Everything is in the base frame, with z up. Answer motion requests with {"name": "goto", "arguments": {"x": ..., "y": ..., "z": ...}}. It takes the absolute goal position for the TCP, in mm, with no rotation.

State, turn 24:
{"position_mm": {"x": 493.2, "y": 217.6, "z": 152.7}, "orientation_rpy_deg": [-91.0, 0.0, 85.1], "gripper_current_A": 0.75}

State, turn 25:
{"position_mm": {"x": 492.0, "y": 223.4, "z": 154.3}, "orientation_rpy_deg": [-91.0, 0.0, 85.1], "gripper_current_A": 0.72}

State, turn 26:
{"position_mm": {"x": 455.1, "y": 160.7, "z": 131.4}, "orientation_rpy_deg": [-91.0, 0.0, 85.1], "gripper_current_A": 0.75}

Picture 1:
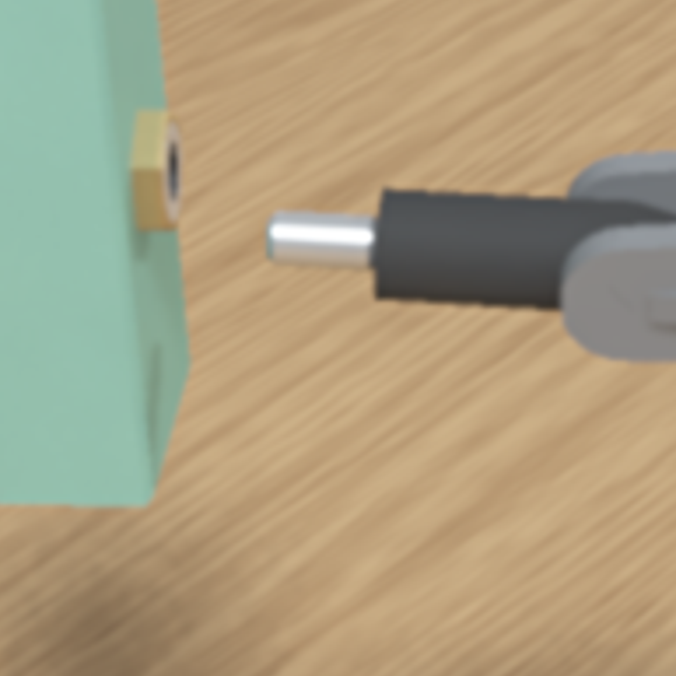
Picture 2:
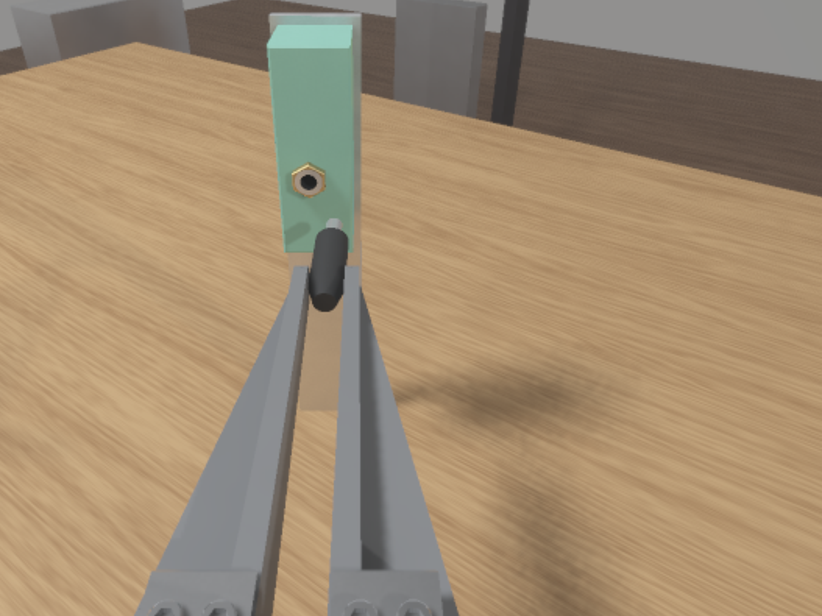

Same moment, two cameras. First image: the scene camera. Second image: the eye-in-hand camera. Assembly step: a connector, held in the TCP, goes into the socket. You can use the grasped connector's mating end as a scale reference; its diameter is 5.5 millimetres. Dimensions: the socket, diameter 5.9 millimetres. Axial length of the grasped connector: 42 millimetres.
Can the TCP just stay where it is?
{"name": "goto", "arguments": {"x": 455.1, "y": 160.7, "z": 131.4}}
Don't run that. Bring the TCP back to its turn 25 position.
{"name": "goto", "arguments": {"x": 492.0, "y": 223.4, "z": 154.3}}
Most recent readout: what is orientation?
[-91.0, 0.0, 85.1]
